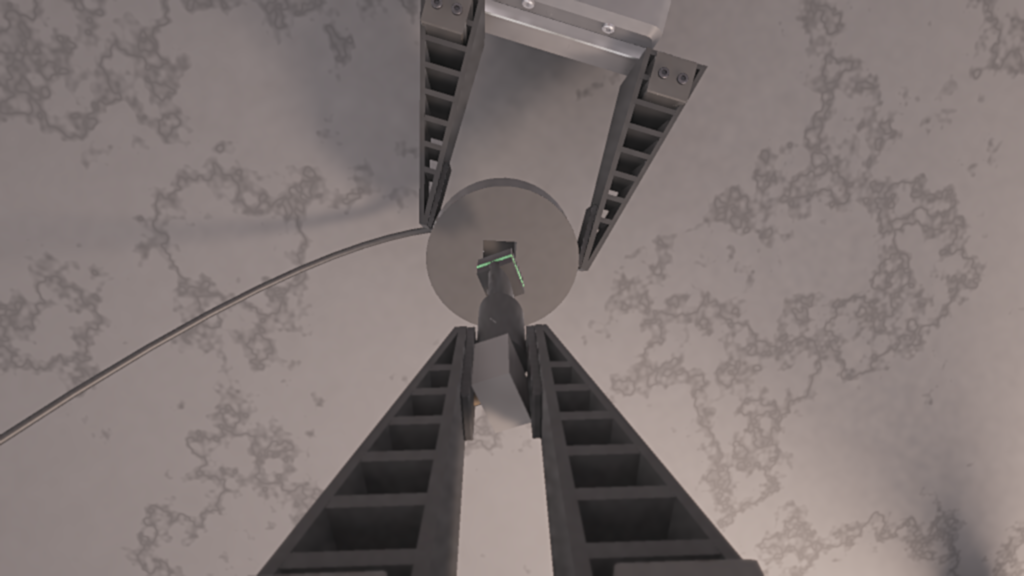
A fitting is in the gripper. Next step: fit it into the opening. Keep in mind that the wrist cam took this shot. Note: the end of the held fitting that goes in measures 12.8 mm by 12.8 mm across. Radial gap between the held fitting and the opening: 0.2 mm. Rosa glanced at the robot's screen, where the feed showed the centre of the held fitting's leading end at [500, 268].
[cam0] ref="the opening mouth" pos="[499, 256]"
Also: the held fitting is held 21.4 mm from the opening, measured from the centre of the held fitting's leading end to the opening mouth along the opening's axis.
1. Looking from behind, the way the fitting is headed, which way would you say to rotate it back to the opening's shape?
Clockwise.
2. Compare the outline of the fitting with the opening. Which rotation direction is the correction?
Clockwise
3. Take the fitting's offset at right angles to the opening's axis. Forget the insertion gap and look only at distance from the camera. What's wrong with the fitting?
Too close to the camera.
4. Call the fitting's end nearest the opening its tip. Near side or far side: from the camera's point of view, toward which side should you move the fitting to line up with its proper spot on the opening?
Far side
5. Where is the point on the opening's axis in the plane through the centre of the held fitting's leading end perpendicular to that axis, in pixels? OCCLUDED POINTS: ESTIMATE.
[499, 276]
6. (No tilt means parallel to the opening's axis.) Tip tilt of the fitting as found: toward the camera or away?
As found, the tip is tilted 3° toward the camera.
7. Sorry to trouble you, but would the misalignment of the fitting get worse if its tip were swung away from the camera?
No
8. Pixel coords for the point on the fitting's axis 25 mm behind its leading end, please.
[501, 301]
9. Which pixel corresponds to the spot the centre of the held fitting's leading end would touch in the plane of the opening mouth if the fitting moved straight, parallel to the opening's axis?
[499, 248]
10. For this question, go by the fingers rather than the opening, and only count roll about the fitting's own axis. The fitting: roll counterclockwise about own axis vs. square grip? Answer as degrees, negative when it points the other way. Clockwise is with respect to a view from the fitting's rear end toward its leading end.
19
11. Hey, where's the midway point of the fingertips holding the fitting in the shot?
[501, 346]
